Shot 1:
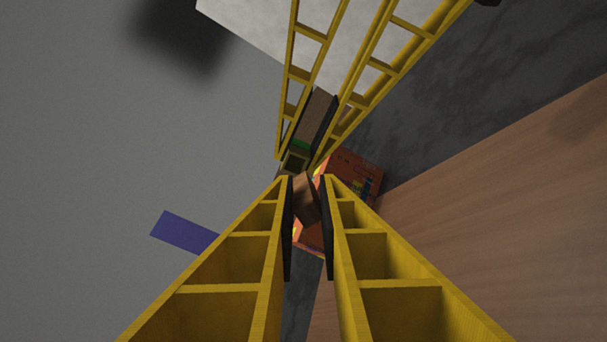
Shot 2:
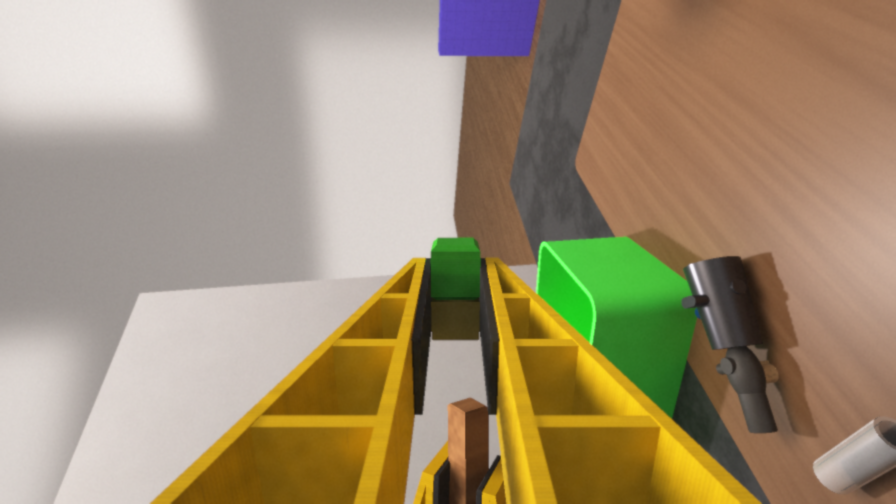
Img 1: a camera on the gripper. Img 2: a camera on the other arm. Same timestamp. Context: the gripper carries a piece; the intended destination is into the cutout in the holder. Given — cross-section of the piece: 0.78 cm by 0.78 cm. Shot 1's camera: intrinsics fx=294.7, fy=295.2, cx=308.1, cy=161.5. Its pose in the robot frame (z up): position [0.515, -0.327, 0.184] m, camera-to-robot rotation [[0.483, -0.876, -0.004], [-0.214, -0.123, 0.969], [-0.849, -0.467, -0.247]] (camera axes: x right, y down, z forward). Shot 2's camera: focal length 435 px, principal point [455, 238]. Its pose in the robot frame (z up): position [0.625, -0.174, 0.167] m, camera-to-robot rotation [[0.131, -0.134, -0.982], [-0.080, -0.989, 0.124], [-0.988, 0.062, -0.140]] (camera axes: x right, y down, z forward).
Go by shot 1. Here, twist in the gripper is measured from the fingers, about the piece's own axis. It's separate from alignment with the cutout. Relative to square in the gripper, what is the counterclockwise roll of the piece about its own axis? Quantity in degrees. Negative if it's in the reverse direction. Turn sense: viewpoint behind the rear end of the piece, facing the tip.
31
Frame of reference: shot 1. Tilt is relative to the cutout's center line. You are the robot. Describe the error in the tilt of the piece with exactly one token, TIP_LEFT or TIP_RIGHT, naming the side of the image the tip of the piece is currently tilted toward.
TIP_LEFT
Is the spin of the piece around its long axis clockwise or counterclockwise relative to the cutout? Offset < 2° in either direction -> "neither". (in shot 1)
Clockwise
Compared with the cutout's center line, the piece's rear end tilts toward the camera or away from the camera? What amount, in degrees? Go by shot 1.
Toward, 8°
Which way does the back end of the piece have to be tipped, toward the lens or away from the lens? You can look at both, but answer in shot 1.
Away from the lens
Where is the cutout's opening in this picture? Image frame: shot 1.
[295, 164]
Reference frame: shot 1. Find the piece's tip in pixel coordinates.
[302, 182]
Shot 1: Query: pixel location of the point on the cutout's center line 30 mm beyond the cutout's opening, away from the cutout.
[293, 193]
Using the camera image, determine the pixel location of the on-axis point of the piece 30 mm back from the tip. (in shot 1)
[308, 210]
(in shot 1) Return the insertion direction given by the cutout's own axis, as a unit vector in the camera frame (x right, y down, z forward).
[-0.02, -0.38, 0.92]
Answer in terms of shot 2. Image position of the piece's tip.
[468, 404]
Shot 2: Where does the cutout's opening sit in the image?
[455, 331]
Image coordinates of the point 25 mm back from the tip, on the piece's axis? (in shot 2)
[468, 495]
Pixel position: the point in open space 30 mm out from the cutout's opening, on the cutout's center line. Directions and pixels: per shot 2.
[455, 434]
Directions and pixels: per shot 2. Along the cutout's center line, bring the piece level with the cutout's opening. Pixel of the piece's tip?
[468, 333]
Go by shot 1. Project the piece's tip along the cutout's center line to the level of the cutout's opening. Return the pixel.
[302, 164]
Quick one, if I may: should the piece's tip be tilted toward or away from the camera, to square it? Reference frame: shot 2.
Toward
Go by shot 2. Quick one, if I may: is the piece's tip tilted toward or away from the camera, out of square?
Away
